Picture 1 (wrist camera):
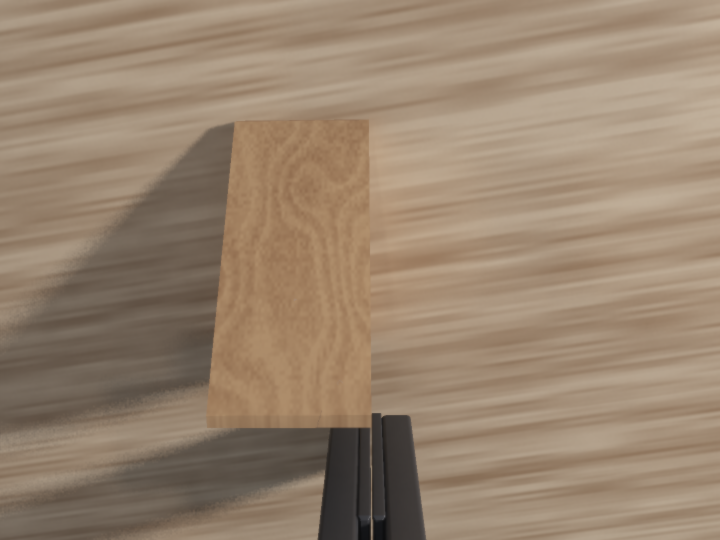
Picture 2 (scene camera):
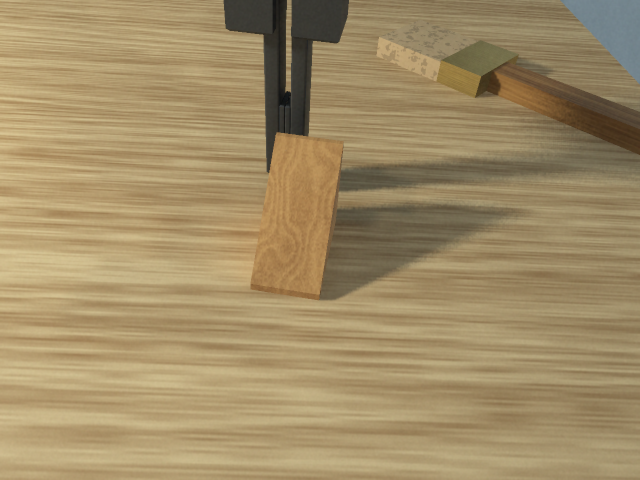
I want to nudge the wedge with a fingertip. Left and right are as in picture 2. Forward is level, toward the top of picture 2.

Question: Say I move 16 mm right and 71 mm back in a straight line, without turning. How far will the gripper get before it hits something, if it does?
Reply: About 15 mm
